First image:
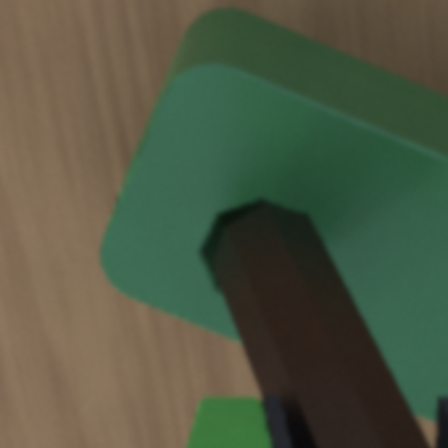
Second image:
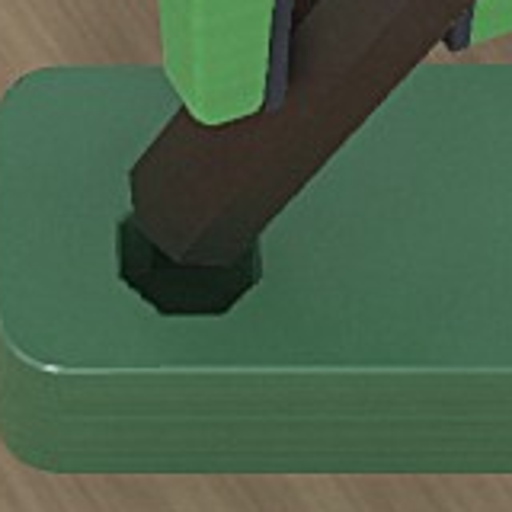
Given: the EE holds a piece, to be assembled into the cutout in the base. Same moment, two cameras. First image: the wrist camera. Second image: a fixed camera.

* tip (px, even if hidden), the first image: [267, 252]
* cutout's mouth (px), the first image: [259, 254]
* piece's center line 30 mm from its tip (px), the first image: [343, 420]
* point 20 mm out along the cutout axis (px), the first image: [251, 336]
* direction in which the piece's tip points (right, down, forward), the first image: [-0.16, -0.55, 0.82]
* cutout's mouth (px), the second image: [190, 249]
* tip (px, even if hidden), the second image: [193, 204]
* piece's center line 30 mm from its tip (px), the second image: [329, 46]
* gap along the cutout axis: 4.0 mm
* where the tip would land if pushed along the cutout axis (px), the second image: [190, 225]
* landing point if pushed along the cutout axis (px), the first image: [268, 237]
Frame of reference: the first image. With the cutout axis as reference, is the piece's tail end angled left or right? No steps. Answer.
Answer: right
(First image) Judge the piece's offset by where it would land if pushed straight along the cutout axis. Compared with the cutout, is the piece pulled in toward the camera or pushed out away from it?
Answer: Pulled in
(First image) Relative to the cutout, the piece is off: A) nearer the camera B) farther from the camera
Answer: A
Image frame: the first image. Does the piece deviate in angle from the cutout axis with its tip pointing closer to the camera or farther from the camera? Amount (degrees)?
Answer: closer, 7 deg
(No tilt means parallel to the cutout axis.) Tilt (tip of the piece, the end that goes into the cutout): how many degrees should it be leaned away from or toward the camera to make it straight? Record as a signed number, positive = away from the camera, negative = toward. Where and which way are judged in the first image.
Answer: 7°
